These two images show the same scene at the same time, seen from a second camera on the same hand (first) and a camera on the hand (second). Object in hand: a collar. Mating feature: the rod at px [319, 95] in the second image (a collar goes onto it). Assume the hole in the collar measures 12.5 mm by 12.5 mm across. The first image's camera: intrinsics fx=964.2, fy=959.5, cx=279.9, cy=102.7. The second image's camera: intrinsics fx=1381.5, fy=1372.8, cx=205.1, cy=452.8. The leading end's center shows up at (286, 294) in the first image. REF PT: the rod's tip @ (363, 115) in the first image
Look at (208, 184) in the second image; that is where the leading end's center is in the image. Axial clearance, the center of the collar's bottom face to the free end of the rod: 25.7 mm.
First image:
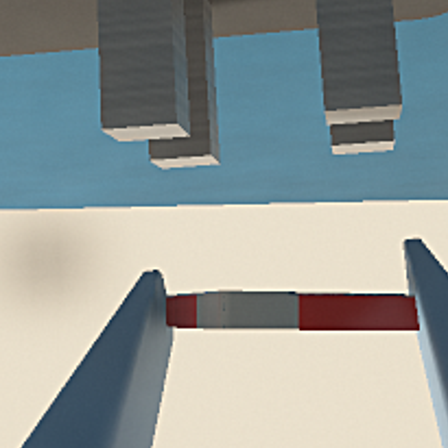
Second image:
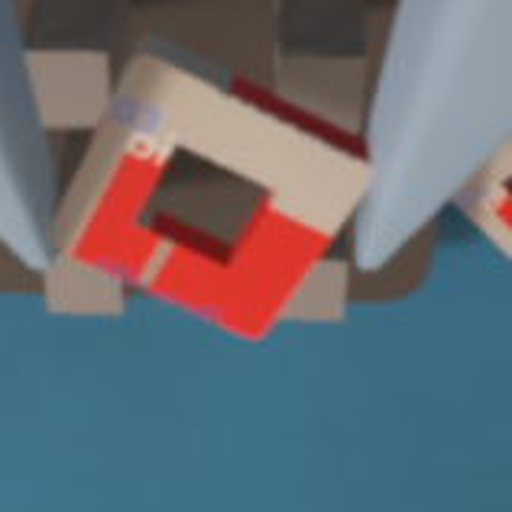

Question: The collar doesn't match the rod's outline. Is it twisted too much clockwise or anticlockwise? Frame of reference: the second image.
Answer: clockwise
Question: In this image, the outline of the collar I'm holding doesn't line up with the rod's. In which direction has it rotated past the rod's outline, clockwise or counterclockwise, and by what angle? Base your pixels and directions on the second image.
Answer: Clockwise, 26°.
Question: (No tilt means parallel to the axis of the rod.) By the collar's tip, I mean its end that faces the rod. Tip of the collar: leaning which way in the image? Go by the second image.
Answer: Right
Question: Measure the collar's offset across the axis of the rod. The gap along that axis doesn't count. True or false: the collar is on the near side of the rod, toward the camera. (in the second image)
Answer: True
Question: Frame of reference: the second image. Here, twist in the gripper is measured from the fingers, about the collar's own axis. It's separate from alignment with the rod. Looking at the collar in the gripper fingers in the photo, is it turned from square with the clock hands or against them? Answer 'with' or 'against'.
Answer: with
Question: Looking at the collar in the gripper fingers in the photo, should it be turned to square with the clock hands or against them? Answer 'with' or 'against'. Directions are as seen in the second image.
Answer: against
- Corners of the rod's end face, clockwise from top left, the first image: (324, 111), (402, 104), (399, 118), (327, 124)
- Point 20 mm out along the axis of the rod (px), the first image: (375, 249)
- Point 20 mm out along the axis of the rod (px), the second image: (320, 187)
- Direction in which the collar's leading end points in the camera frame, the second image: [0.12, -0.71, 0.70]
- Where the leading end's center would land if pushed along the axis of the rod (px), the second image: (218, 65)
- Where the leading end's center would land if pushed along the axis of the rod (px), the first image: (274, 117)
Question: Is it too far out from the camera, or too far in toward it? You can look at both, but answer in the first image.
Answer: Too far in toward the camera, 3.8 mm.
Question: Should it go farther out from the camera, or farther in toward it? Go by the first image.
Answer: Farther out from the camera, 3.8 mm.
